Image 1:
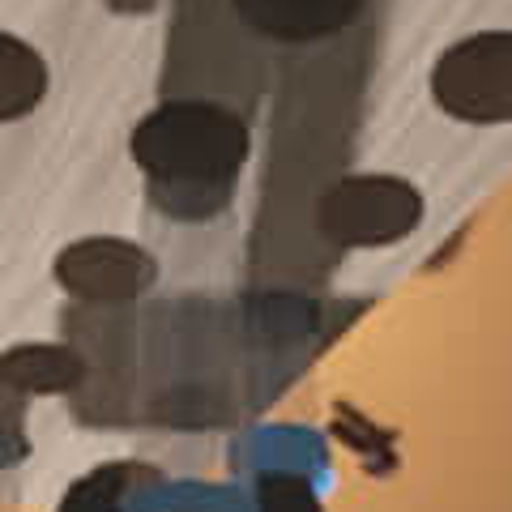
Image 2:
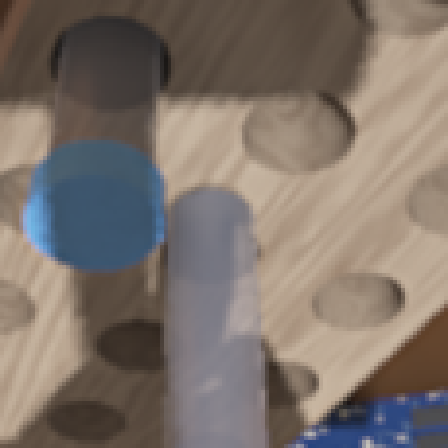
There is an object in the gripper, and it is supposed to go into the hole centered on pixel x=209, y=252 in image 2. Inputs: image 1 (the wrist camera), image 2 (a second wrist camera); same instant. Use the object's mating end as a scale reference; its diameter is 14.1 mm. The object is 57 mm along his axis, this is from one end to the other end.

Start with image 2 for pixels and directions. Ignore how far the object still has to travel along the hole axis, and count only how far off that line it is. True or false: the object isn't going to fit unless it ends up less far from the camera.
False

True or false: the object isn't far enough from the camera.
True

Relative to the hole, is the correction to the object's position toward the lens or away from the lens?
Away from the lens
